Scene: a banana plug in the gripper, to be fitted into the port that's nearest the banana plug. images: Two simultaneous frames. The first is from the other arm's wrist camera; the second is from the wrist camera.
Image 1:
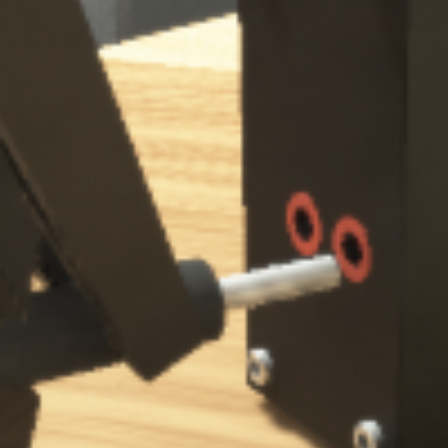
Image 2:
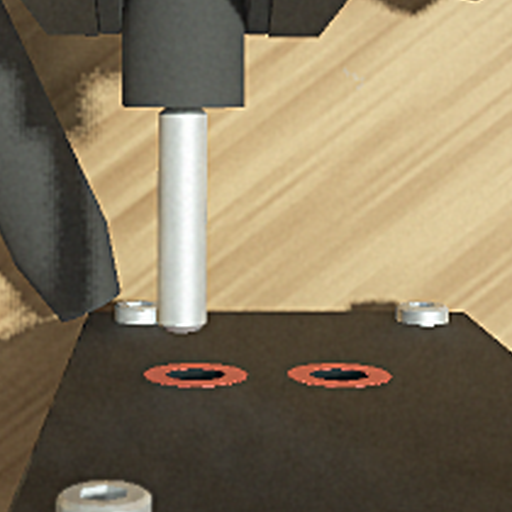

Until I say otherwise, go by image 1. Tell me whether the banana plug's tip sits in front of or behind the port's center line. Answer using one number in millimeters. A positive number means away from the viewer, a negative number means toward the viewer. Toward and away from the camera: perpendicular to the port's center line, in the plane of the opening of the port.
0

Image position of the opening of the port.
(352, 249)

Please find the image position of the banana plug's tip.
(335, 270)

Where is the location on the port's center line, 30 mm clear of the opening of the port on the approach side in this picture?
(130, 297)

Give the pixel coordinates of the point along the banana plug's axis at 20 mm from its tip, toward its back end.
(189, 303)

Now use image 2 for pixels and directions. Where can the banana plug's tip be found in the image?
(181, 329)

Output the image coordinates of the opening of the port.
(195, 374)

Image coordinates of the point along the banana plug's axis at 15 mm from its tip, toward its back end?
(182, 143)

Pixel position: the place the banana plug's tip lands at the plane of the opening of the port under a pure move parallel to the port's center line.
(180, 369)

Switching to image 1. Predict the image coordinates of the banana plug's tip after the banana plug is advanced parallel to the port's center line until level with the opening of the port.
(357, 265)
